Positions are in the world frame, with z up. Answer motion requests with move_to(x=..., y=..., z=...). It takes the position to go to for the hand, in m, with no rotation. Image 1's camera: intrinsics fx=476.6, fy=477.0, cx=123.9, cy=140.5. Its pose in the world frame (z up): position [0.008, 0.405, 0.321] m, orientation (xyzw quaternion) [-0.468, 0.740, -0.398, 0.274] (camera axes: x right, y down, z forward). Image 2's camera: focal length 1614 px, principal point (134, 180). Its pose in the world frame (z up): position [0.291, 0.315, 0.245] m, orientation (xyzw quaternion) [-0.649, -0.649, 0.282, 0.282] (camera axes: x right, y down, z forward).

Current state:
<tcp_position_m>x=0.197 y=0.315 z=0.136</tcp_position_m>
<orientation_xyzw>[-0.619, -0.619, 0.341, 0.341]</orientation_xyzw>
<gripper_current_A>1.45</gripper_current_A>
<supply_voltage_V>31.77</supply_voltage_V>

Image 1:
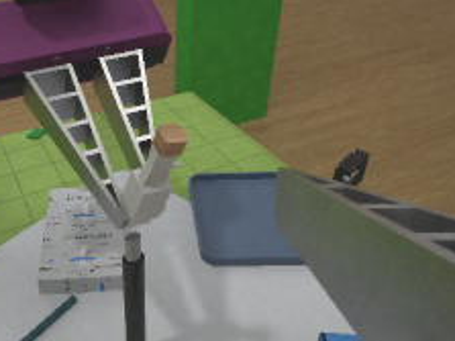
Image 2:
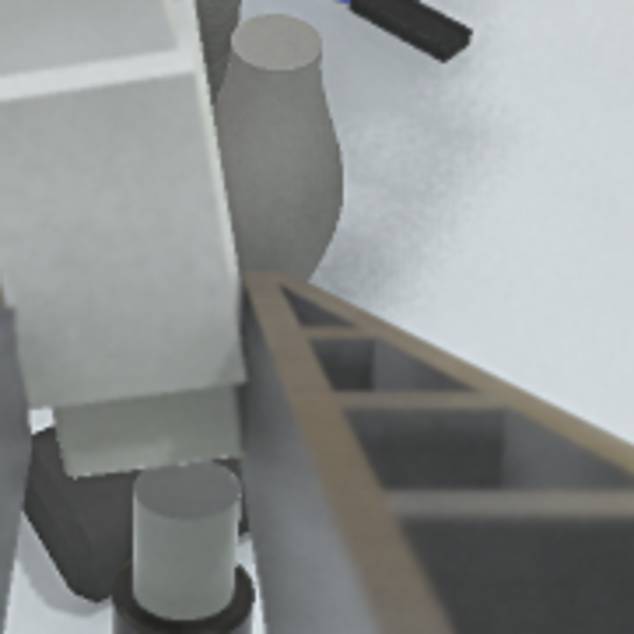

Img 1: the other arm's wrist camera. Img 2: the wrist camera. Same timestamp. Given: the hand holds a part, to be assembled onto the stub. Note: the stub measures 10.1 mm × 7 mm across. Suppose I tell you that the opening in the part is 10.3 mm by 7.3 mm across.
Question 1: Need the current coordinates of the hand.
x=0.197 y=0.315 z=0.136
